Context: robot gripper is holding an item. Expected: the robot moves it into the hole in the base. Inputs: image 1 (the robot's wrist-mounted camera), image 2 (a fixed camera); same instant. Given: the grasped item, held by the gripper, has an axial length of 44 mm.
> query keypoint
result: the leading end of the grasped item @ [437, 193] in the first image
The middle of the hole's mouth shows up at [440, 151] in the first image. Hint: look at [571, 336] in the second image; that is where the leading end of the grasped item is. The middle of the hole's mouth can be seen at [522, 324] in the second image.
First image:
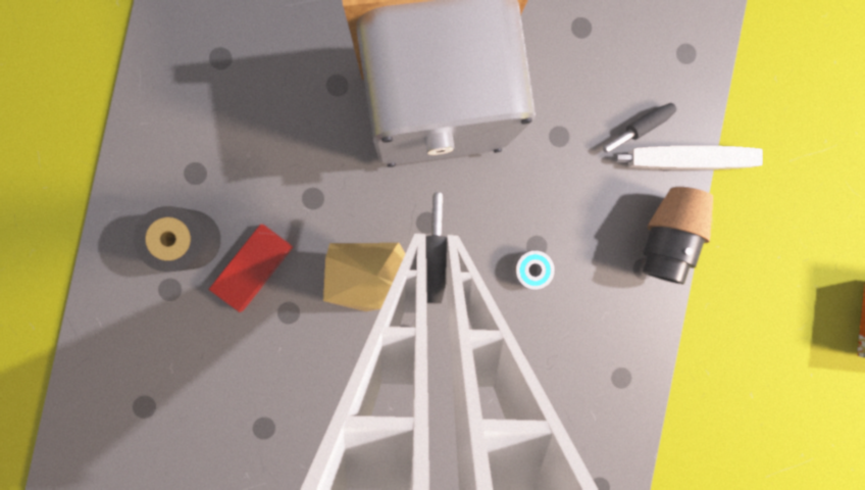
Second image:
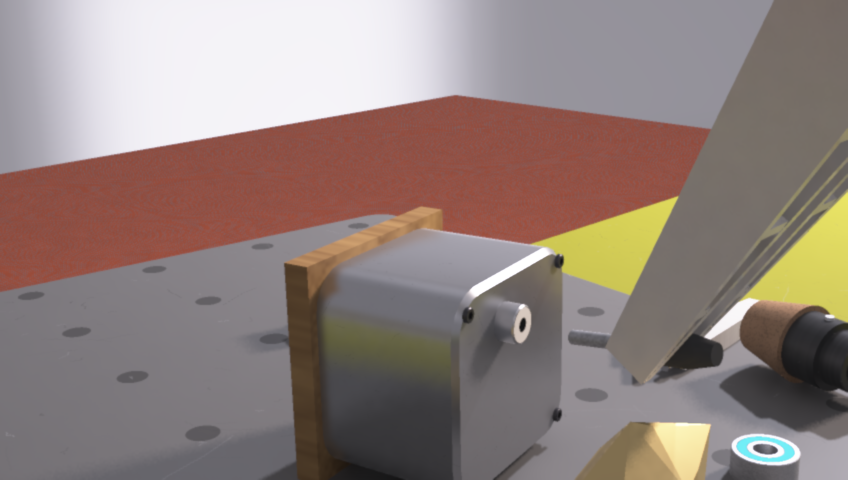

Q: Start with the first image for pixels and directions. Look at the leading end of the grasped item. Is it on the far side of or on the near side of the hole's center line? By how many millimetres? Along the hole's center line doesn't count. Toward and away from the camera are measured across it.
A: near side, 1.3 mm
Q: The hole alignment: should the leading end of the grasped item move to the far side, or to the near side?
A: far side
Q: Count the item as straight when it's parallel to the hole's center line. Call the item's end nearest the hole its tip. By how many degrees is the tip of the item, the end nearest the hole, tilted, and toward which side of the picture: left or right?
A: 10° to the right
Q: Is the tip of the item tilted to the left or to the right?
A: The tip is tilted to the right.
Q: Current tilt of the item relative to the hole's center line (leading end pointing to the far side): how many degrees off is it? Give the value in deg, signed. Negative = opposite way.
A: 10
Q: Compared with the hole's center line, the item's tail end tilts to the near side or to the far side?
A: near side
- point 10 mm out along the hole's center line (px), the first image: [444, 175]
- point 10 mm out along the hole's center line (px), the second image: [554, 331]
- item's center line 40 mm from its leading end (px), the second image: [702, 352]
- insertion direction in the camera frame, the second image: [-0.84, -0.13, 0.53]
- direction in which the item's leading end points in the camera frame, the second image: [-0.70, -0.03, 0.71]
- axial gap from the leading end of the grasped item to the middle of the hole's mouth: 16.7 mm
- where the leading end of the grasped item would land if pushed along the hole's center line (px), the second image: [516, 325]
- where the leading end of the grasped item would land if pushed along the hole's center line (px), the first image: [431, 152]
